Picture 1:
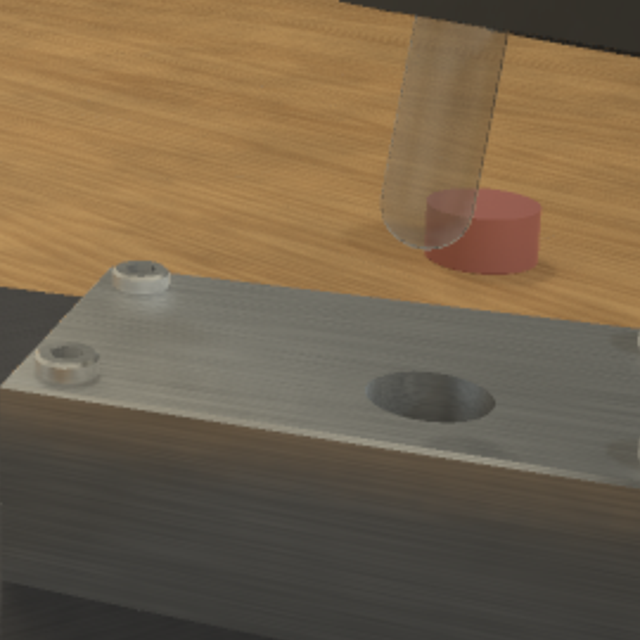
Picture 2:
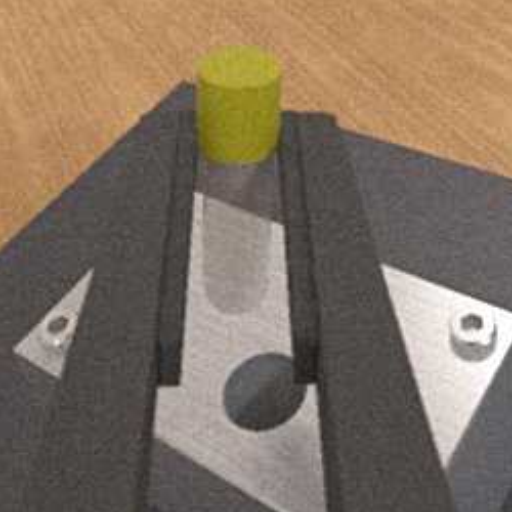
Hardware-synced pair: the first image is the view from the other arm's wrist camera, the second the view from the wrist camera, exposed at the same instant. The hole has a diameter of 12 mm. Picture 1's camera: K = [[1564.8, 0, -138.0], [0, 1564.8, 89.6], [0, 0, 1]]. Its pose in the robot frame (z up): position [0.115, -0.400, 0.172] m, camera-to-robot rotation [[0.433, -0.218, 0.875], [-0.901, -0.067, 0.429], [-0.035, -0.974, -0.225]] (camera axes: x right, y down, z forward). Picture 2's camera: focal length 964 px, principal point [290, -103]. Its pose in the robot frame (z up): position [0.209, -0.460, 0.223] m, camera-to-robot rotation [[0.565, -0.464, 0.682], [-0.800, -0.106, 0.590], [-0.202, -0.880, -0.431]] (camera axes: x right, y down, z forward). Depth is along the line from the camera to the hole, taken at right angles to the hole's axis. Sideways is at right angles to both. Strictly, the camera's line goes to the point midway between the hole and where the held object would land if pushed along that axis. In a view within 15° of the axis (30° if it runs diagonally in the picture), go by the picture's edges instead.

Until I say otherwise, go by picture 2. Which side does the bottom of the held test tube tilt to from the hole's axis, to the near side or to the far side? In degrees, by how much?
4° to the near side
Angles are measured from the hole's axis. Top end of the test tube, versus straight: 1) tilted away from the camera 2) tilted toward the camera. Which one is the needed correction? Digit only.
2
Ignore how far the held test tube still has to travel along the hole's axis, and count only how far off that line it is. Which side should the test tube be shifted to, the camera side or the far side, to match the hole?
The camera side, 2.1 mm.
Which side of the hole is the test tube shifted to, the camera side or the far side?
The far side, 2.1 mm.
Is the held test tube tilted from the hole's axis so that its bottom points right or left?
Left
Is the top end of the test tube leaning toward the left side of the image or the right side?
Right side
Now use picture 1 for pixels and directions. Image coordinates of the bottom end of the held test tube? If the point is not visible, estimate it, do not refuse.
[418, 247]
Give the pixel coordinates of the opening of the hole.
[429, 396]
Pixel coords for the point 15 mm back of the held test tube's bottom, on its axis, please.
[447, 95]
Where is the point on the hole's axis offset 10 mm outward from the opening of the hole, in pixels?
[434, 299]
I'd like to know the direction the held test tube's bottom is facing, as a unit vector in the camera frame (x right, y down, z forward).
[-0.17, 0.98, 0.05]
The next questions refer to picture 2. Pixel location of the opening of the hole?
[264, 390]
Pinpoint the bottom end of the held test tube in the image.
[235, 305]
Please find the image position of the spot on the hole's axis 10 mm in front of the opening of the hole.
[248, 340]
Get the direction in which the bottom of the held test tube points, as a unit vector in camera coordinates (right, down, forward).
[-0.03, 0.95, 0.31]
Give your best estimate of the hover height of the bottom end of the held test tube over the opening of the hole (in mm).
14.7
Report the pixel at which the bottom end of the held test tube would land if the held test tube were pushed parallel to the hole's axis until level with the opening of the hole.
[259, 378]
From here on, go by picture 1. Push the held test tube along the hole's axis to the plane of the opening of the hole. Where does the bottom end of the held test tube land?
[411, 389]
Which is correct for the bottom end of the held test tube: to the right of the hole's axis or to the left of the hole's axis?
Left
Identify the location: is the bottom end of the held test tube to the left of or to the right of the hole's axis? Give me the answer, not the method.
Left
